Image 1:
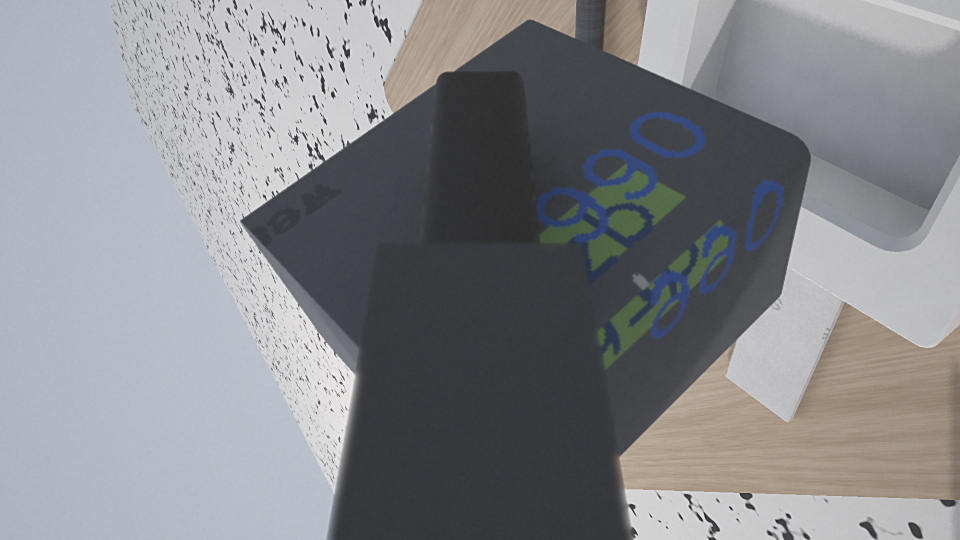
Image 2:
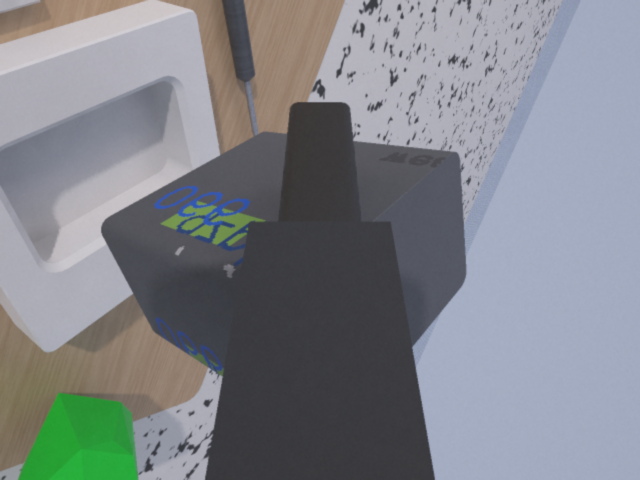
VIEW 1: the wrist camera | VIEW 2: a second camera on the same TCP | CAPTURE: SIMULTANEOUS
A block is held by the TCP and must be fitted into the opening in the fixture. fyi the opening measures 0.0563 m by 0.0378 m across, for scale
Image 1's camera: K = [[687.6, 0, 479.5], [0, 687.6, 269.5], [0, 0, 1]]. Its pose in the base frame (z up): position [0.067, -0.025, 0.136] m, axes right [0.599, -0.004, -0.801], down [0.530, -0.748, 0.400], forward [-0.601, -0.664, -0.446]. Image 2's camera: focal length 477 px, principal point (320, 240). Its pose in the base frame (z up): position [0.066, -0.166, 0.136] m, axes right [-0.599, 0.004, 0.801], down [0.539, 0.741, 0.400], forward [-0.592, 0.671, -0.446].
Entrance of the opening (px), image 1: (799, 97)
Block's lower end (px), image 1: (647, 156)
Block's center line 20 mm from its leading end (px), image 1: (559, 230)
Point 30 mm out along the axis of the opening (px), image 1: (694, 149)
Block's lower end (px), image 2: (216, 228)
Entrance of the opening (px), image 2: (115, 172)
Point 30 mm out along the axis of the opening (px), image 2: (184, 210)
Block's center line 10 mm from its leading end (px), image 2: (240, 236)
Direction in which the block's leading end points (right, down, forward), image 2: [-0.74, -0.22, 0.63]
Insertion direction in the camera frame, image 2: [-0.80, -0.40, 0.45]
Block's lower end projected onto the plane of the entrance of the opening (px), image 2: (120, 175)
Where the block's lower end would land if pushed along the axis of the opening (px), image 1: (797, 86)

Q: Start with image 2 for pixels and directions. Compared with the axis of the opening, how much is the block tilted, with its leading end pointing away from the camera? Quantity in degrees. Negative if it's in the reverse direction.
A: 14

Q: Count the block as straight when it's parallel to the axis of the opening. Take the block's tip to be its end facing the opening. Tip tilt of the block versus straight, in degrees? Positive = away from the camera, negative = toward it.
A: +14°

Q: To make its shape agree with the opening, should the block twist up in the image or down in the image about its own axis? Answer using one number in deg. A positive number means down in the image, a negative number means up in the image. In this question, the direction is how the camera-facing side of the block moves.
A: 0

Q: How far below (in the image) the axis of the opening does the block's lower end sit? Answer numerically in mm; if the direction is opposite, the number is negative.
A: 0

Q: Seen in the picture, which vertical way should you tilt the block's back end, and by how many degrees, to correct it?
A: Down, 7°

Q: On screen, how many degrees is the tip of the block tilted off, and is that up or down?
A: 7°, down

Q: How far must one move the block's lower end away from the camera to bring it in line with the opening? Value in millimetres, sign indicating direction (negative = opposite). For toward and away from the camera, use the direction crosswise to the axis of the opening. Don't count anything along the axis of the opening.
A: -2

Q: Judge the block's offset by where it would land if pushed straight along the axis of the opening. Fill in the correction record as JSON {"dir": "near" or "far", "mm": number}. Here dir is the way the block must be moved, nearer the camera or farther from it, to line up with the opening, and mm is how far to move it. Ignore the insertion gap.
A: {"dir": "near", "mm": 2}
